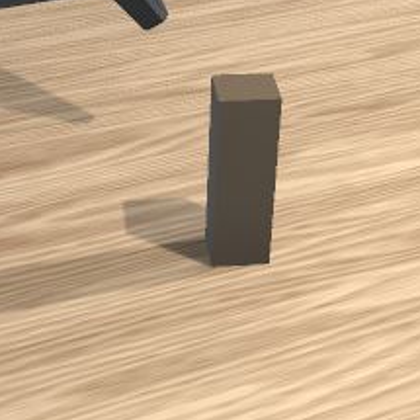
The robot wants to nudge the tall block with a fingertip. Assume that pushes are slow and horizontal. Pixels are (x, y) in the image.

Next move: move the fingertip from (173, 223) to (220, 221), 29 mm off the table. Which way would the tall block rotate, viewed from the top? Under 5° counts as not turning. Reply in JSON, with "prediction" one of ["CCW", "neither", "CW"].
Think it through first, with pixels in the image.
In the image, it goes mostly right.
The center of mass is at (241, 172). Projected to the push's height, it's at (239, 209).
The push's line passes below the center of mass.
Pushing right, below the center of mass, turns it counterclockwise.
Answer: {"prediction": "CCW"}
